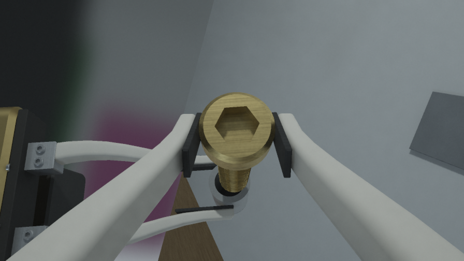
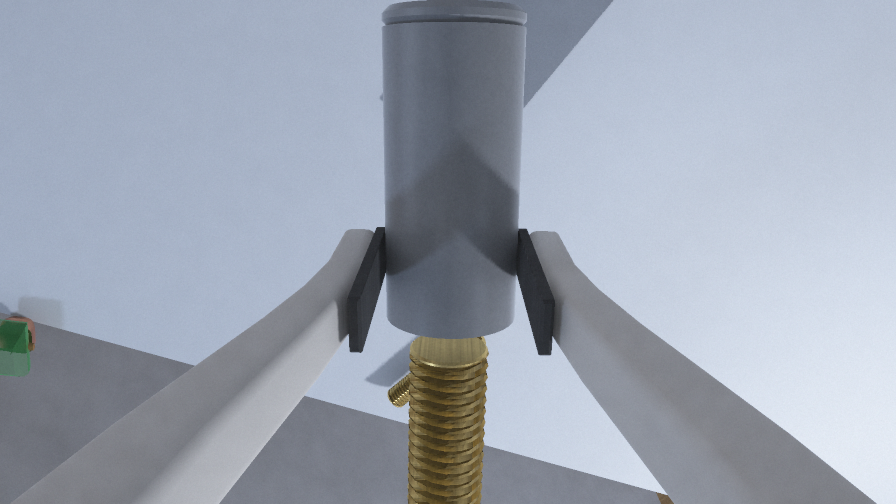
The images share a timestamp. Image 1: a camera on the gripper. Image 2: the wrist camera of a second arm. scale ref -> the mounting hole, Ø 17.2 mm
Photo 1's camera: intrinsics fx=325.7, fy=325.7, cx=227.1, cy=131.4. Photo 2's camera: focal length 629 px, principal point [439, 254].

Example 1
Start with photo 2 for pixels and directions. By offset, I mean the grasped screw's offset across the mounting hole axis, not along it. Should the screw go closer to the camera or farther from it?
Closer
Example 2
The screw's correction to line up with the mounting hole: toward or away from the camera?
Toward
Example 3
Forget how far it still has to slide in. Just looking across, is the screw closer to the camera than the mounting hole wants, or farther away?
farther away
